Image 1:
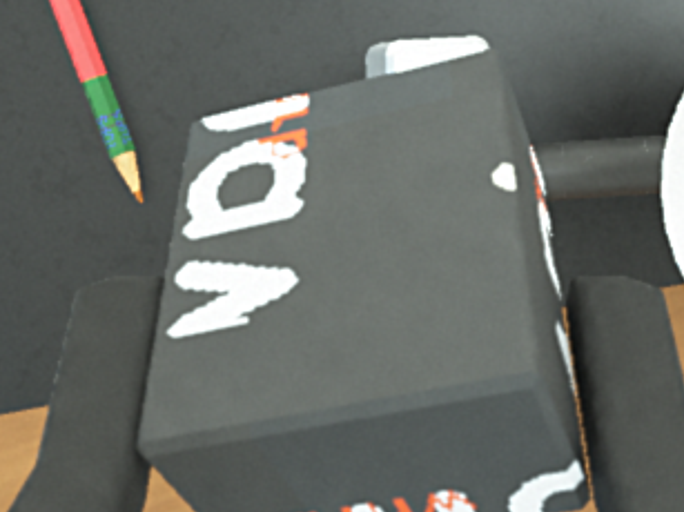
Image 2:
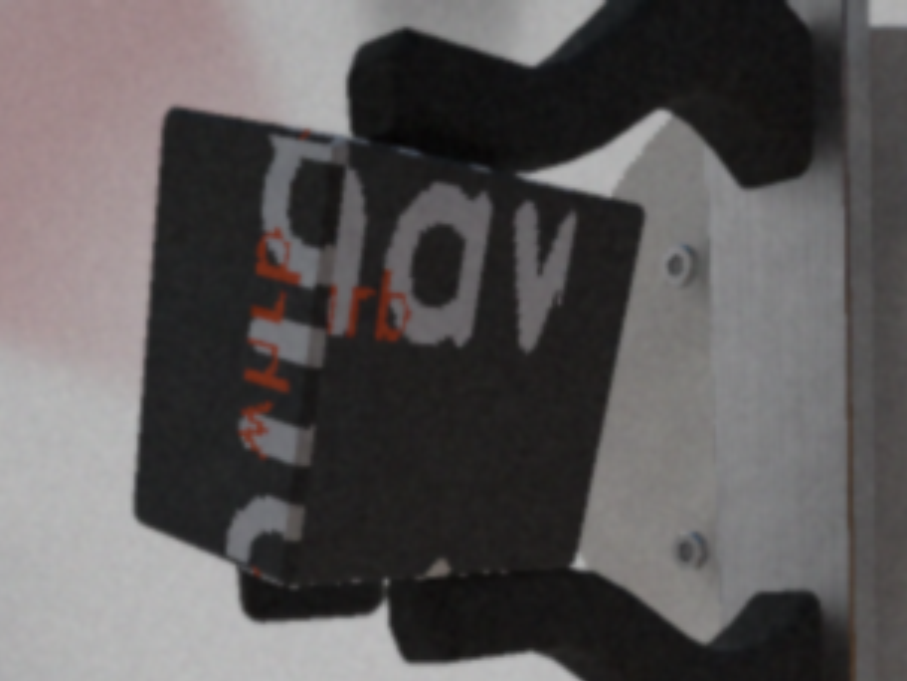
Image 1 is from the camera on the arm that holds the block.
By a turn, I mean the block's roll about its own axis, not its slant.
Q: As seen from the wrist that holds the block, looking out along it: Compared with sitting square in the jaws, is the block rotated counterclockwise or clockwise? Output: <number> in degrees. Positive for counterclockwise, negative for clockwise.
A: +18
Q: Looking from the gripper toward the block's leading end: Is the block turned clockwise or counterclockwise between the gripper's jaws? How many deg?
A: Counterclockwise, 18°
